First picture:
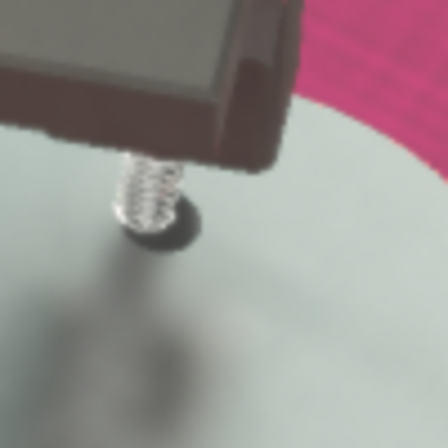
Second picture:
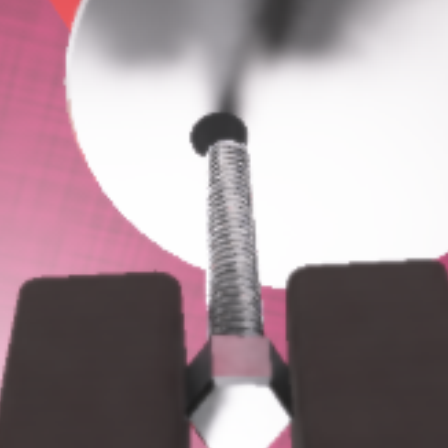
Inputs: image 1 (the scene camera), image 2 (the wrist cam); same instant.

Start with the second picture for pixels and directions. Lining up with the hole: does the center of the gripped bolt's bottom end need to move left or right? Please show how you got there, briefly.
Tip at [227, 158], hole at [219, 137]
Gap along the axis ≈ 1.6 mm
Pushed straight in, it lands at [227, 147]
Its miss has a component of 7.5 px right
Scale that way ≈ 11.39 px/mm
Offset = 7.5 / 11.39 = 0.7 mm
Answer: Left
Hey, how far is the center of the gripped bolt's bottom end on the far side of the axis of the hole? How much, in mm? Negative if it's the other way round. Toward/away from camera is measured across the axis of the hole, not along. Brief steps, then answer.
The second picture: tip at [227, 158], hole at [219, 137]
The first picture: tip at [145, 208], hole at [161, 220]
Let g be the gap along the axis, d the offset away from the second picture's camera, and s the offset to the right in the second picture
s ≈ 0.7 mm
In the second picture it looks 1.8 mm out along the axis: 0.55 g + 0.84 d - 0.01 s = 1.8
In the first picture it looks -1.1 mm across the axis (right is positive): -1.0 d - 0.03 s = -1.1
Solving: g = 1.6 mm, d = 1.1 mm
Answer: 1.1
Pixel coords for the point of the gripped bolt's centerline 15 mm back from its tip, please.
[233, 274]
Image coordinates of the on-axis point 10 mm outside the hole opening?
[221, 207]
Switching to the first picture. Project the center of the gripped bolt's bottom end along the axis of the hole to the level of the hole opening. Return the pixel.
[142, 223]
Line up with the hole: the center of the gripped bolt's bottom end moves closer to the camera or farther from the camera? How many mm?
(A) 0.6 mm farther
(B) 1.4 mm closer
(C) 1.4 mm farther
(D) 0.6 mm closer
A
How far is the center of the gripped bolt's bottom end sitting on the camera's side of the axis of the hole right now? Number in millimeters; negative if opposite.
0.6
